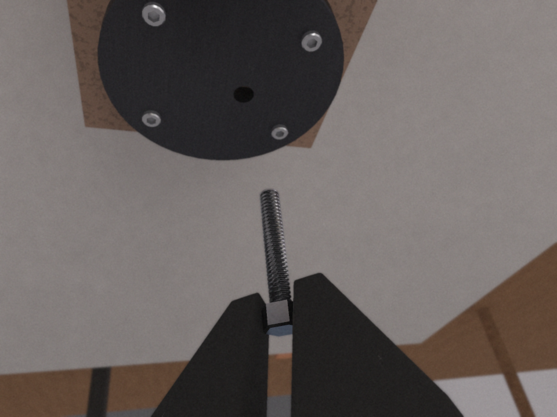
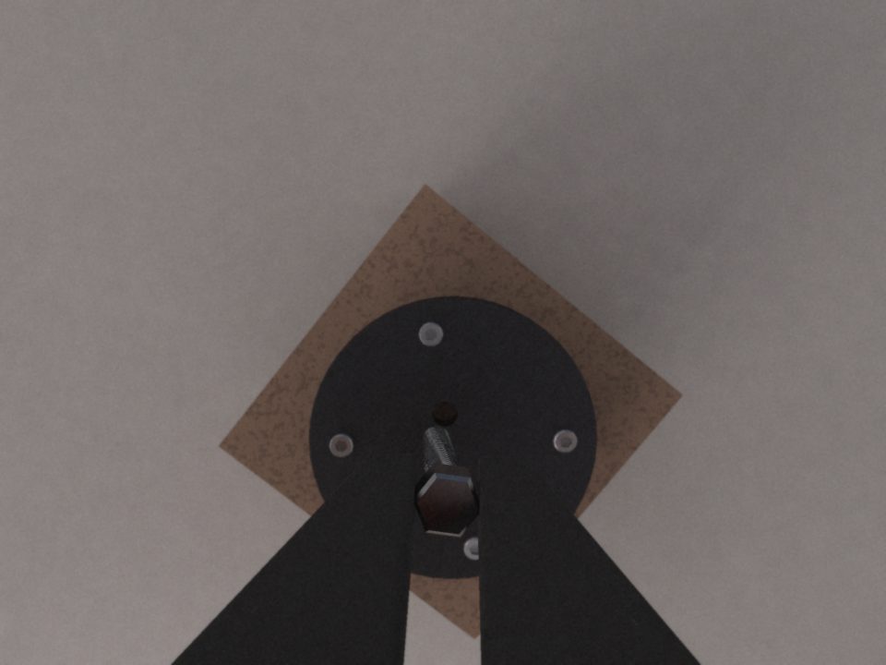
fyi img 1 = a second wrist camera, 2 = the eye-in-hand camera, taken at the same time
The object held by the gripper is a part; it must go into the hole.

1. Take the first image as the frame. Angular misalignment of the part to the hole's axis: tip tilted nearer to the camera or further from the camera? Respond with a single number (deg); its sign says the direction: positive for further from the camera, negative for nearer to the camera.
-2
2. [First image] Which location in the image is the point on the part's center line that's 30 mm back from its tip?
(281, 309)
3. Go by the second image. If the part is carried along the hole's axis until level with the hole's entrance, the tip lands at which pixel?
(435, 398)
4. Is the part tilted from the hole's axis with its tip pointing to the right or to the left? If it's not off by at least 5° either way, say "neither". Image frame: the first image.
neither
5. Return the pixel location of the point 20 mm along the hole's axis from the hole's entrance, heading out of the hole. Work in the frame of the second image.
(446, 437)
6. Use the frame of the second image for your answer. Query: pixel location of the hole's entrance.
(444, 413)
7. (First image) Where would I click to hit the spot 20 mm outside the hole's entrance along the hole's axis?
(249, 143)
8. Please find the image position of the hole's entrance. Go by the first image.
(243, 94)
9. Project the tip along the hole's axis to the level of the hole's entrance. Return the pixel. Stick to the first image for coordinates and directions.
(256, 100)
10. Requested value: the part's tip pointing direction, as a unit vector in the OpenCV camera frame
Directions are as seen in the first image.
[-0.10, -0.83, 0.54]
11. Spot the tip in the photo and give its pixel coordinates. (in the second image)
(436, 439)
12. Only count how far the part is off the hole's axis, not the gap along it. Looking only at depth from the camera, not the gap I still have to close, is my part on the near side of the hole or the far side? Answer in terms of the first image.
It's on the far side.
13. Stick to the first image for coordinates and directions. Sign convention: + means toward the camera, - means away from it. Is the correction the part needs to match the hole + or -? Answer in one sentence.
The correction is +.
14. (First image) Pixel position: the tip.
(269, 193)
